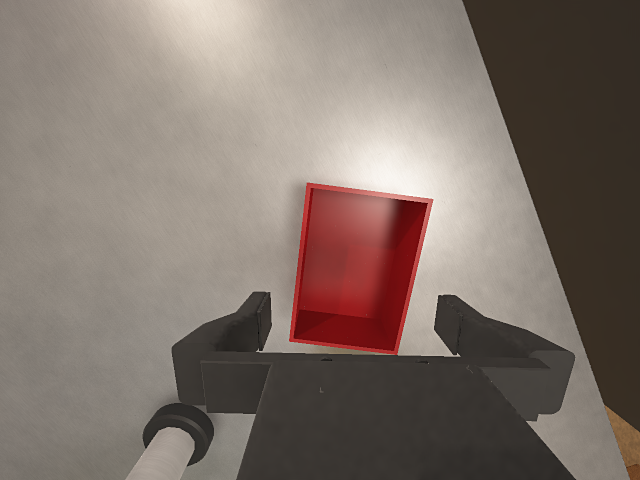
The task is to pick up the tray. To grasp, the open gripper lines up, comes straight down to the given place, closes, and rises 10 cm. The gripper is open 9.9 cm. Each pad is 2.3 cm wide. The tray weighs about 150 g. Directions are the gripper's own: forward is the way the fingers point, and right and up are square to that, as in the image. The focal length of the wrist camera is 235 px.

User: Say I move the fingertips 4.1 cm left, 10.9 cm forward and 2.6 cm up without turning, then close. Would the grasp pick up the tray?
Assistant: Yes
